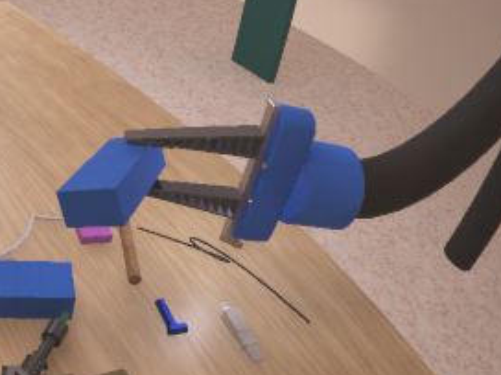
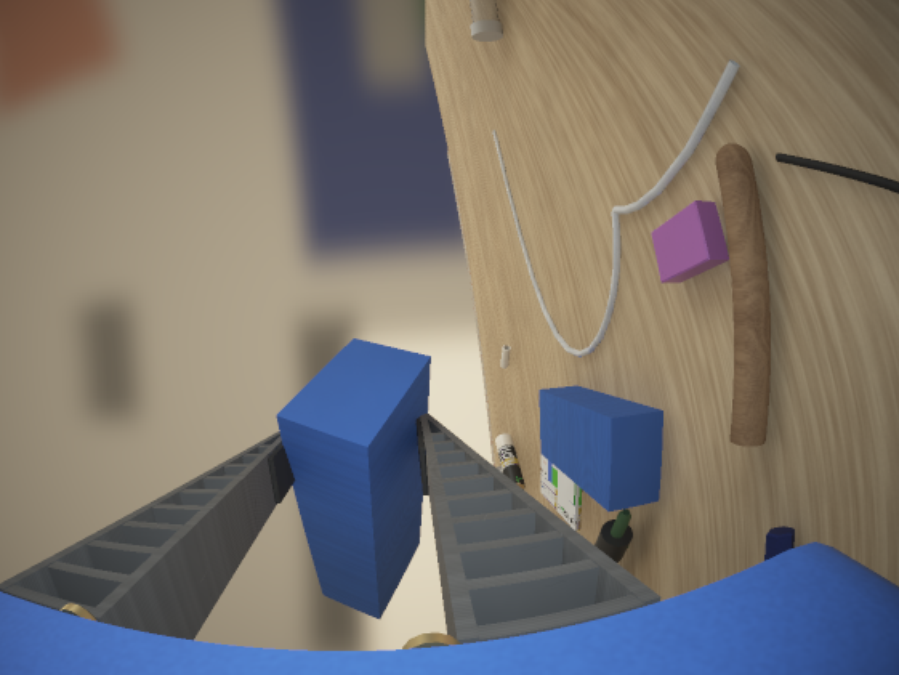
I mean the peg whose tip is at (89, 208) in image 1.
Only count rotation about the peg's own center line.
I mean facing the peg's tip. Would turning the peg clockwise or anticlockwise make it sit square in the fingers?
clockwise
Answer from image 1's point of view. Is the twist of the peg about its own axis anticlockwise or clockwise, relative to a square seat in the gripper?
anticlockwise
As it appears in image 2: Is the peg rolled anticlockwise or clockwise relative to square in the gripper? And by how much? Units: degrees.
25.8 degrees clockwise
